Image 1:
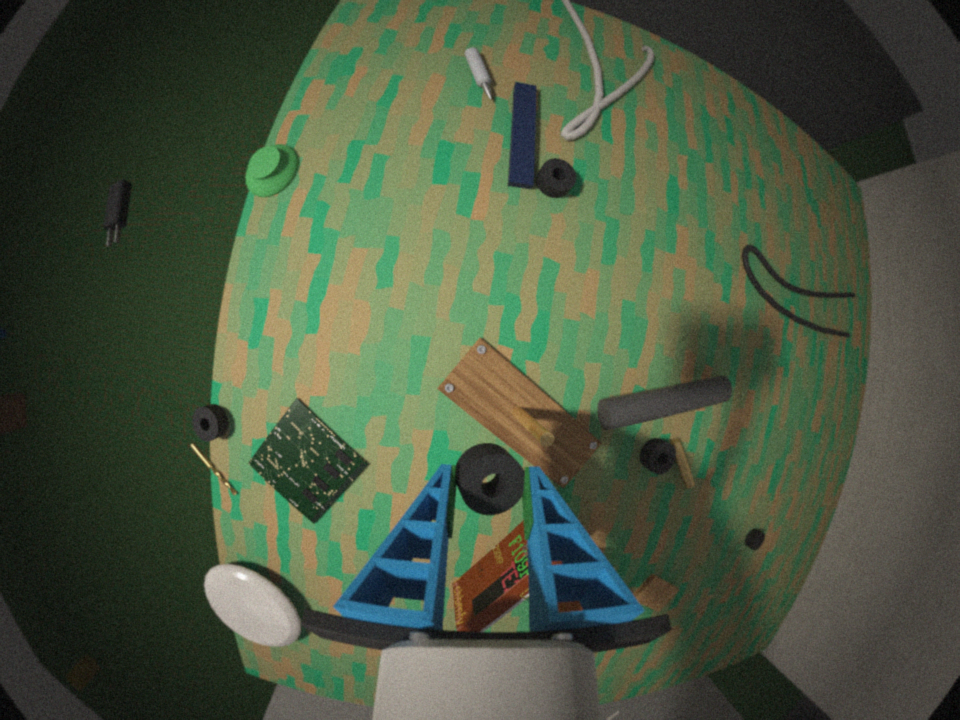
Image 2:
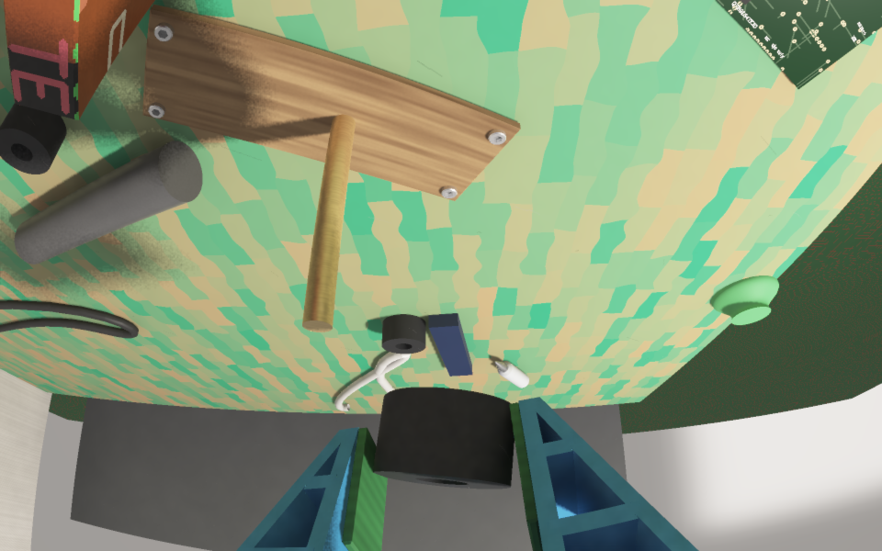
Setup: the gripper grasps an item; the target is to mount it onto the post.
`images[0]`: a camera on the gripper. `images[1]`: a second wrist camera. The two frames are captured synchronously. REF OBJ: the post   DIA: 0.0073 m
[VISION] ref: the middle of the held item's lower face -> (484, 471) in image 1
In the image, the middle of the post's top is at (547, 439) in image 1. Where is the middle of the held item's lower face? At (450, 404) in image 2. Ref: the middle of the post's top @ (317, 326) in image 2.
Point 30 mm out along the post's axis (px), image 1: (568, 459)
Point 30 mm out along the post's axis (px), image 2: (307, 453)
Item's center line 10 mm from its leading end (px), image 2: (444, 456)
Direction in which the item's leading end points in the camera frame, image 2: [0.11, -0.88, 0.46]
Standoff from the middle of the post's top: 22 mm
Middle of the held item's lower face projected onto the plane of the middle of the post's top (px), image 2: (448, 301)
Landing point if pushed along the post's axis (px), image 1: (479, 455)
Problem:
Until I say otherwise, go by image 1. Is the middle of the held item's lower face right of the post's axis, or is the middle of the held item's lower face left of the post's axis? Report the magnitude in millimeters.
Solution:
33 mm left
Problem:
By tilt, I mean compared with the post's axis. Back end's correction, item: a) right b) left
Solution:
b
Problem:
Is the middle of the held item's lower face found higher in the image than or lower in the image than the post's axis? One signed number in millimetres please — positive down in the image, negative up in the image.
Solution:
6
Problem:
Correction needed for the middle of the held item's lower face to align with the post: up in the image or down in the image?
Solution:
Up
